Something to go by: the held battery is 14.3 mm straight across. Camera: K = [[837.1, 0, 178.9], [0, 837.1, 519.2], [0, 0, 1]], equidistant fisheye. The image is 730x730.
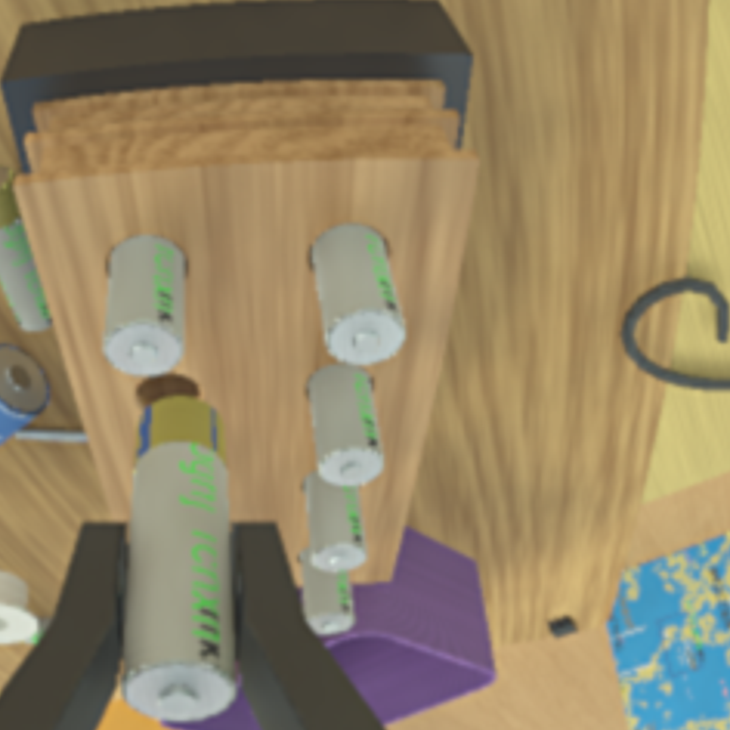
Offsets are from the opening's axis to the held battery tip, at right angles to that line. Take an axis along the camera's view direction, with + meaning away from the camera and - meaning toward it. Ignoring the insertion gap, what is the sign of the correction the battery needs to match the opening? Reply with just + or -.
+
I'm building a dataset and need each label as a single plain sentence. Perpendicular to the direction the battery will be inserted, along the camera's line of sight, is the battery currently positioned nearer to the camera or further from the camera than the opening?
It is positioned nearer to the camera.
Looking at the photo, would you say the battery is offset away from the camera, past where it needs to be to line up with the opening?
No
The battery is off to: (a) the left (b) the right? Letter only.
b
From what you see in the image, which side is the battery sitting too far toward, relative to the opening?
The right
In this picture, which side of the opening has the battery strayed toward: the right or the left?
It has strayed toward the right.
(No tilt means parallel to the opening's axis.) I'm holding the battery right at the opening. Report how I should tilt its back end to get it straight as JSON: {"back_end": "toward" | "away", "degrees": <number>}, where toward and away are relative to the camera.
{"back_end": "away", "degrees": 12}
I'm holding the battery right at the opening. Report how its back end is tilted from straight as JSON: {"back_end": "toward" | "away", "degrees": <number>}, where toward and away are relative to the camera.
{"back_end": "toward", "degrees": 12}
